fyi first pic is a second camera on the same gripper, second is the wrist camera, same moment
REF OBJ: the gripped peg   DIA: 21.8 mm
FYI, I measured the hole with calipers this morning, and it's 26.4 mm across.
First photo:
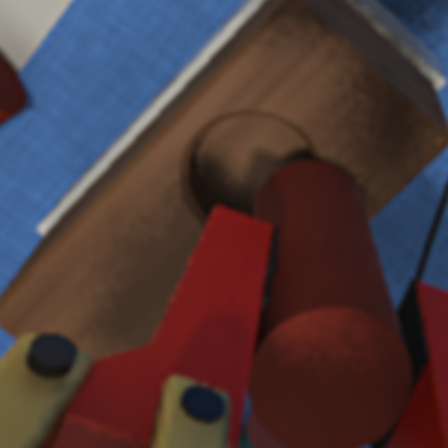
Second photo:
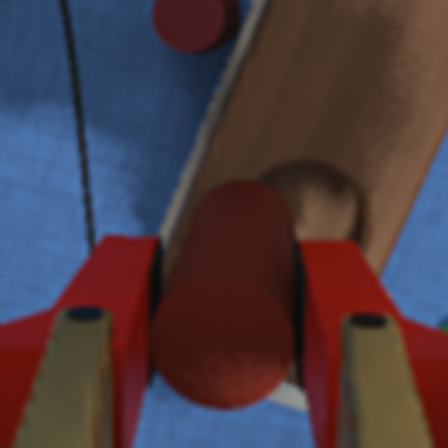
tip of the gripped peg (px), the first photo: [308, 212]
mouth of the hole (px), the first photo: [251, 178]
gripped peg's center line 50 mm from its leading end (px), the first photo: [328, 363]
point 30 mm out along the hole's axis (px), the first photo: [232, 254]
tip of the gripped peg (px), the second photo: [243, 230]
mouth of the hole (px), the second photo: [302, 227]
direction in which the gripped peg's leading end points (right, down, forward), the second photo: [0.09, -0.24, 0.97]
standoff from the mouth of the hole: 4.8 mm
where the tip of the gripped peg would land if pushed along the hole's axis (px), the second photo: [242, 224]
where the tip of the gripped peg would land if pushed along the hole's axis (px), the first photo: [309, 201]

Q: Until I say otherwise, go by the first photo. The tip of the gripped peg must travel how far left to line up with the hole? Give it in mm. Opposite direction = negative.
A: 12.3

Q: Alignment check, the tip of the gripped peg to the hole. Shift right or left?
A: left

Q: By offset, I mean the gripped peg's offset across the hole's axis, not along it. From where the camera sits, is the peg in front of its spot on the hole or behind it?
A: behind

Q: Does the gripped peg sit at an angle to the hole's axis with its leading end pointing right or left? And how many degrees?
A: left, 5°

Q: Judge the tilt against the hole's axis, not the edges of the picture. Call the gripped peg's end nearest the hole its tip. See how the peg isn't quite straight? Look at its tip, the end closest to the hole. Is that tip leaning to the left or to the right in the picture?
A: Left

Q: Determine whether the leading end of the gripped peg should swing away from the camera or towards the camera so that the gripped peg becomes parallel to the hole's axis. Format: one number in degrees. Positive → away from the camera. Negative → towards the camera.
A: -3

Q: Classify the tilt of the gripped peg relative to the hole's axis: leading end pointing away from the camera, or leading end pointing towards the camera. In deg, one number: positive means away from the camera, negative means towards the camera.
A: 3

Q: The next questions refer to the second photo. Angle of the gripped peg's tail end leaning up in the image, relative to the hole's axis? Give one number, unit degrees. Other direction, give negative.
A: -4

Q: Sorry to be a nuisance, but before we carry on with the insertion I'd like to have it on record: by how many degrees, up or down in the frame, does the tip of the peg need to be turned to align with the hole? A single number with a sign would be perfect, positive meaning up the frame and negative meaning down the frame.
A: -4°
